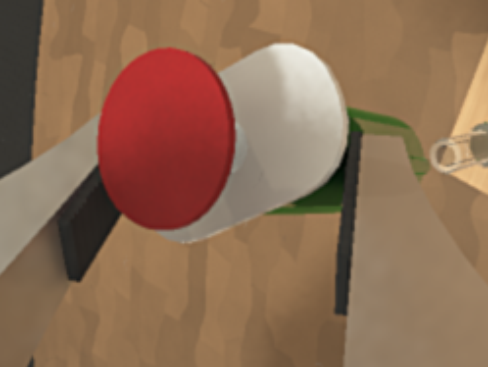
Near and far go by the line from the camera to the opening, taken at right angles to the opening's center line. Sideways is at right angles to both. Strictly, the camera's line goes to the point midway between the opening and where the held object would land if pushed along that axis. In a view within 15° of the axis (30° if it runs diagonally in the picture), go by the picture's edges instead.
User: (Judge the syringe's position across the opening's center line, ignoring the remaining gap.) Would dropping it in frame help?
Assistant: No

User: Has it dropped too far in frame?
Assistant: Yes

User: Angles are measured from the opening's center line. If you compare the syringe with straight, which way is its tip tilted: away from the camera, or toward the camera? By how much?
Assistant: Away from the camera, 8.8 degrees

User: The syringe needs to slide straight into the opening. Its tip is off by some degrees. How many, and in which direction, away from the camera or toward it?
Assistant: 8.8 degrees, away from the camera.

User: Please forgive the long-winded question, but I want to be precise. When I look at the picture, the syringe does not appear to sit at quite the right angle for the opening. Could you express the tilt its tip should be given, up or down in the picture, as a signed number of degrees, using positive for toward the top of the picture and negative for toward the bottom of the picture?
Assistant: +7.5°
